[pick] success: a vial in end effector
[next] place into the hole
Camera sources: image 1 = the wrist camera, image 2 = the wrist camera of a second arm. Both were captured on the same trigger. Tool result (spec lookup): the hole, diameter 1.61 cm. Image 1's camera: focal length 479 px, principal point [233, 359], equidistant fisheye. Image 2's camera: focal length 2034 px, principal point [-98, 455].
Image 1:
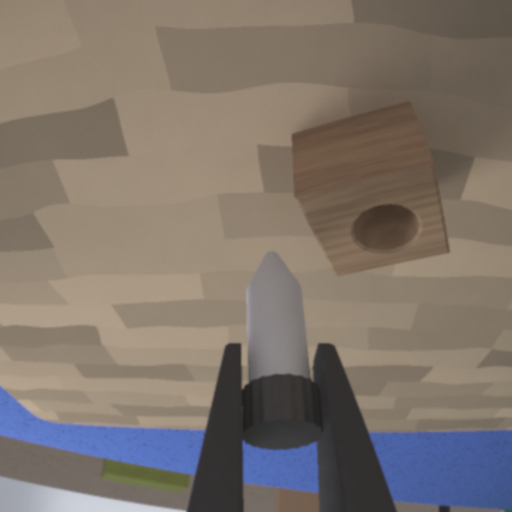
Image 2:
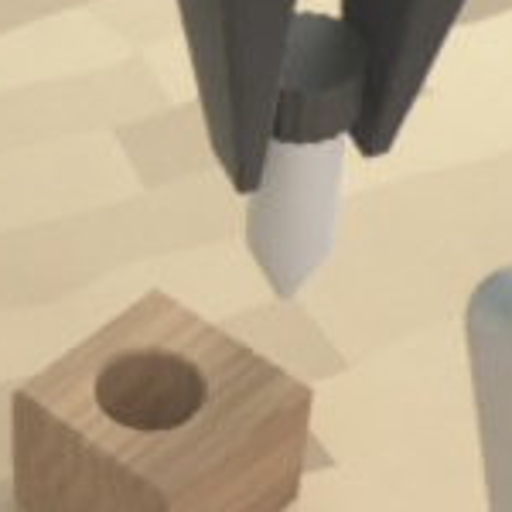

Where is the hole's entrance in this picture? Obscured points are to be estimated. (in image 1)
[386, 230]

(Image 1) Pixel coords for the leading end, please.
[271, 255]

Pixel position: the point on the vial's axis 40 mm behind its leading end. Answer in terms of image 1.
[280, 399]

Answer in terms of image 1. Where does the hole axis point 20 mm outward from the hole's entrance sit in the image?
[398, 298]

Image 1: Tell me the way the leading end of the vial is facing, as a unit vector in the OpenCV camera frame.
[0.00, -0.86, 0.52]

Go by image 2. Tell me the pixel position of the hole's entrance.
[148, 388]

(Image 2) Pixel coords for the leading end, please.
[284, 290]

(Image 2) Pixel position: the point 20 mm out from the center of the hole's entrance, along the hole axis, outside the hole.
[154, 289]

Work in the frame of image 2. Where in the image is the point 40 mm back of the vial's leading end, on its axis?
[301, 95]

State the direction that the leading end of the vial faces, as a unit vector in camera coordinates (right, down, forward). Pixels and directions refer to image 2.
[0.09, 0.61, 0.79]

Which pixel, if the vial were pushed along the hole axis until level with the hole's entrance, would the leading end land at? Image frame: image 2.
[284, 291]

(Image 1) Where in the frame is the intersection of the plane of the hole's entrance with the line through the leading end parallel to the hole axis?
[271, 254]

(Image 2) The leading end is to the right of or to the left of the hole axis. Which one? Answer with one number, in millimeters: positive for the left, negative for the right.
-18.8

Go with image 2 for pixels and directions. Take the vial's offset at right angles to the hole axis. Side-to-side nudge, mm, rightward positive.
-18.8 mm

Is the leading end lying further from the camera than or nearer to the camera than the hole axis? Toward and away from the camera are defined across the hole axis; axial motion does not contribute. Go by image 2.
further

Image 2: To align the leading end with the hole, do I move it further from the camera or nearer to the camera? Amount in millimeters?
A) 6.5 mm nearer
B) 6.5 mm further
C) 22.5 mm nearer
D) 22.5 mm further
C

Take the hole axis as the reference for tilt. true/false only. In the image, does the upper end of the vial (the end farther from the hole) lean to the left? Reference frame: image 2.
true

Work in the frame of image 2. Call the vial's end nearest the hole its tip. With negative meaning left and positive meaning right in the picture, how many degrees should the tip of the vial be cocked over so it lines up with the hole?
-2°

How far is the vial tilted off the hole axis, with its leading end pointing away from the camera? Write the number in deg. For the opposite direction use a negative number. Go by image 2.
+4

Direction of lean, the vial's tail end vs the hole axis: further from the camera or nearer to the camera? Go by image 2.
nearer

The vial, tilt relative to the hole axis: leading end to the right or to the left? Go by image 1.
left

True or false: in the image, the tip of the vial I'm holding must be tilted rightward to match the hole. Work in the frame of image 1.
True
